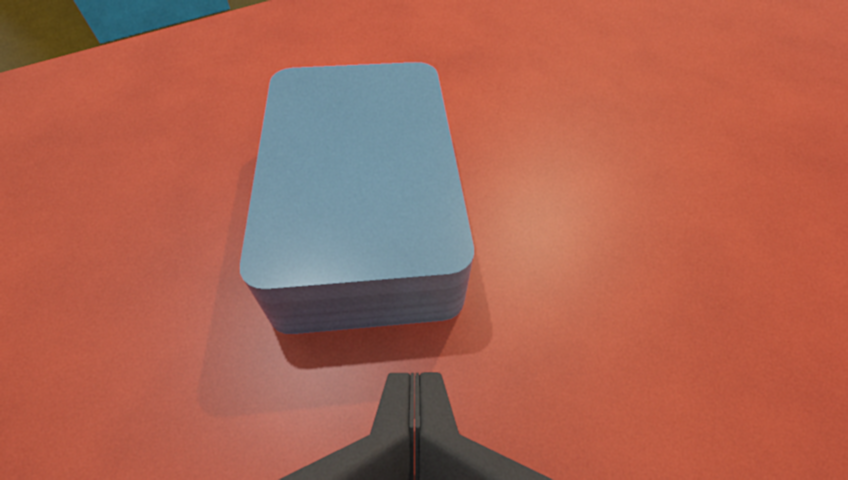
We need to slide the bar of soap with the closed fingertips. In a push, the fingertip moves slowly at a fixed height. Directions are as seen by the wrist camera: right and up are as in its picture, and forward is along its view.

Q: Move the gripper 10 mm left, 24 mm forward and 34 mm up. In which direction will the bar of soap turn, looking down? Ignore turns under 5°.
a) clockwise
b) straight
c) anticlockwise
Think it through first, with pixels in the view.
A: The push goes from (414, 418) to (380, 268).
In the view, it goes mostly up.
The center of mass is at (361, 182).
The push's line passes through the center of mass.
Pushing up, through the center of mass, slides it with almost no turn.
Answer: b

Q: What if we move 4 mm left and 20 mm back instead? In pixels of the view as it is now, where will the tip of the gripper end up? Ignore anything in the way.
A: (394, 461)

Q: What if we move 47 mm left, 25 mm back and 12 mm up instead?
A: (152, 410)

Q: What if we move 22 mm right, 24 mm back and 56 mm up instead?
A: (530, 163)
